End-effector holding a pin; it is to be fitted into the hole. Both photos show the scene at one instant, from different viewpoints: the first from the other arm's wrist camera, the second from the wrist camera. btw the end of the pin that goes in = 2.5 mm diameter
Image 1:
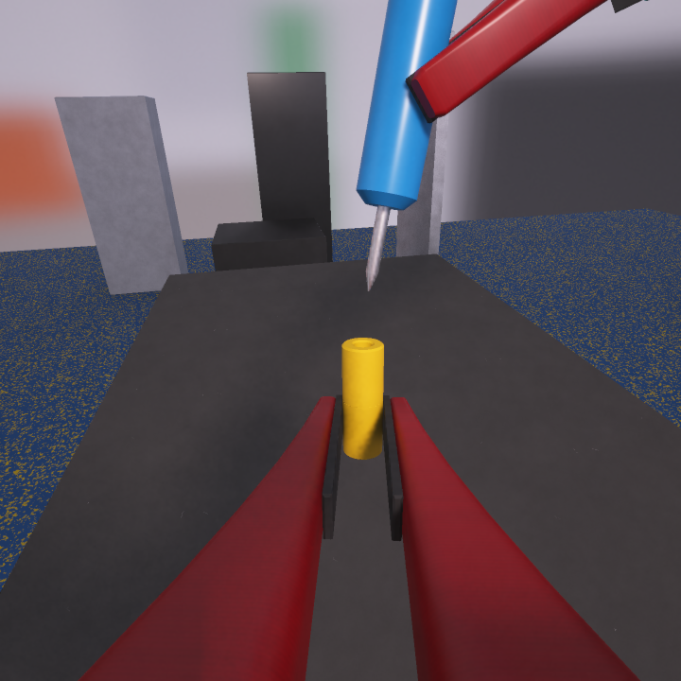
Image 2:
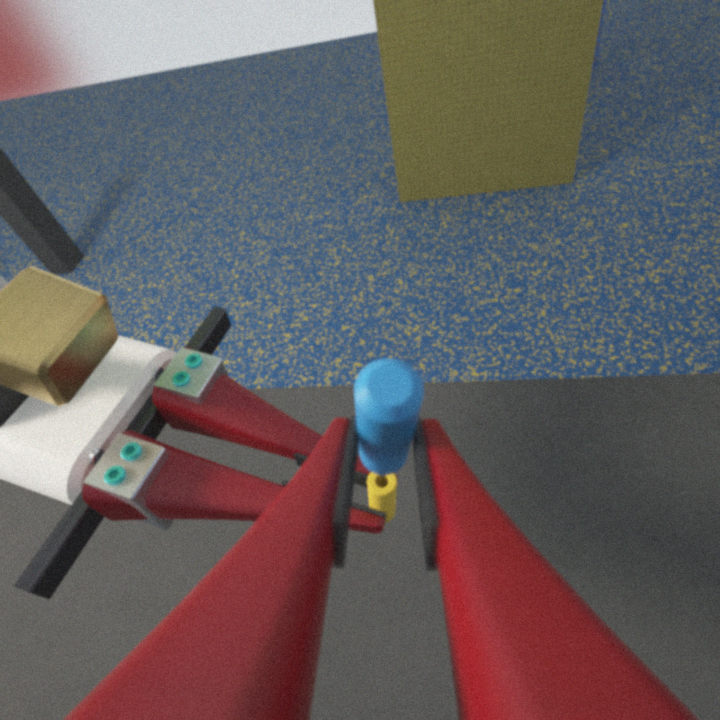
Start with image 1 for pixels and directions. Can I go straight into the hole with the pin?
Not yet. Swing the pin's back end 10 degrees to the left and 5 degrees nearer to the camera, pivoting on its tip. Move the pin 1 mm to the left. Then guide it straight in.
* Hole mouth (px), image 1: (362, 343)
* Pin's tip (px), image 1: (368, 291)
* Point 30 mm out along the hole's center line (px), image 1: (363, 183)
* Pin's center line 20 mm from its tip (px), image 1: (388, 182)
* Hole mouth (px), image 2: (382, 480)
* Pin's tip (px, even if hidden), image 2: (382, 468)
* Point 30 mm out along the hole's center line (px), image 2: (381, 429)
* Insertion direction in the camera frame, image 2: [0.03, 0.61, 0.79]
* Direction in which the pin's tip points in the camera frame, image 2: [0.01, 0.45, 0.89]
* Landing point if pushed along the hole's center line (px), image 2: (382, 484)
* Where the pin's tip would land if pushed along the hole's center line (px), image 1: (368, 343)
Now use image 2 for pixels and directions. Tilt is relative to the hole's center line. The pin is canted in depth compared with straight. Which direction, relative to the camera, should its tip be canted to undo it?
Toward the camera
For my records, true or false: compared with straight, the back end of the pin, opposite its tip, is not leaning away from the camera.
True
